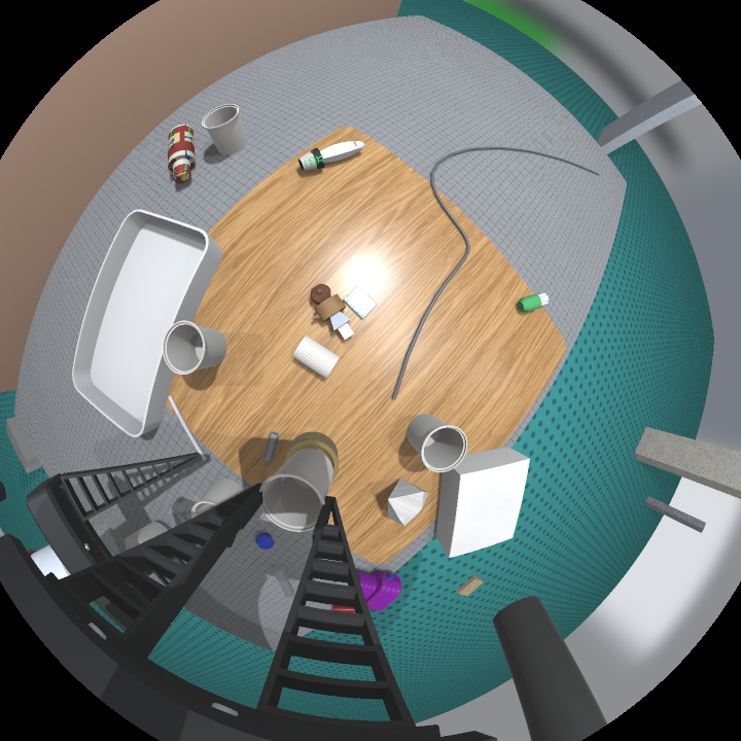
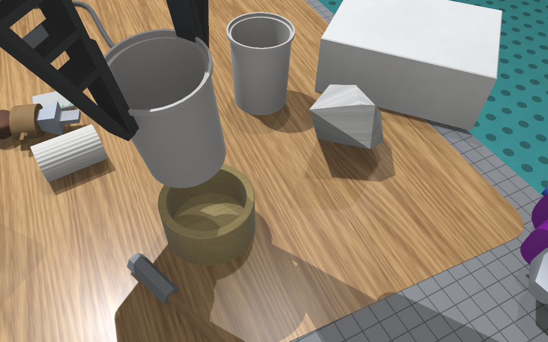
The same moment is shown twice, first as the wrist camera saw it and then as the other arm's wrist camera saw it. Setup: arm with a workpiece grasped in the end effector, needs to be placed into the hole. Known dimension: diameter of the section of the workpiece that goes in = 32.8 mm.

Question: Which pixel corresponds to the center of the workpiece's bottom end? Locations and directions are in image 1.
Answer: (310, 469)
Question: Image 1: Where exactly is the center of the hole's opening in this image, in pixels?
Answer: (311, 465)
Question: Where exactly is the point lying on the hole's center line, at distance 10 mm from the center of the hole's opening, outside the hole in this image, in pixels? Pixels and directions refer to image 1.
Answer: (311, 470)
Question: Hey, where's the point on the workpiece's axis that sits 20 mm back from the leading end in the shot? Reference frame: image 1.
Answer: (303, 482)
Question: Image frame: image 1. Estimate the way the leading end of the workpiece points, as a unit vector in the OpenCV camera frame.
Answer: [0.02, -0.06, 1.00]
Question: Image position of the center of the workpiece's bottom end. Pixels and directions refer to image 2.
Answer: (186, 154)
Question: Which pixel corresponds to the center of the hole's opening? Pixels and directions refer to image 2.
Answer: (206, 197)
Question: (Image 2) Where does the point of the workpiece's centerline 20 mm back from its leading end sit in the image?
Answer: (175, 123)
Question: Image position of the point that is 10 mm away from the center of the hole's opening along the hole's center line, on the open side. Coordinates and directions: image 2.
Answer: (204, 183)
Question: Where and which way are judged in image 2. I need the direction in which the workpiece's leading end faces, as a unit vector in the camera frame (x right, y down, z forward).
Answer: [0.06, 0.55, 0.83]
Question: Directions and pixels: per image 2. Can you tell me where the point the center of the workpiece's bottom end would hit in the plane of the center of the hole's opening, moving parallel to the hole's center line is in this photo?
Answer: (193, 190)
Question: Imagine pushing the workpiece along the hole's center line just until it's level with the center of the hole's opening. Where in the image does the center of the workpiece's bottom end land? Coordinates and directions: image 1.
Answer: (312, 456)
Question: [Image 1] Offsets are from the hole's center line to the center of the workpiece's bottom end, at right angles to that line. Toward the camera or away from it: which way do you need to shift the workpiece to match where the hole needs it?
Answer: Away
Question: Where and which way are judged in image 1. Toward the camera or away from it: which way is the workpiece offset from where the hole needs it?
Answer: Toward
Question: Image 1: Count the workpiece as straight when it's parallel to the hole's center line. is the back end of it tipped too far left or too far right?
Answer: left
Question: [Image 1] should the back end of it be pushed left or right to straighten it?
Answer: right
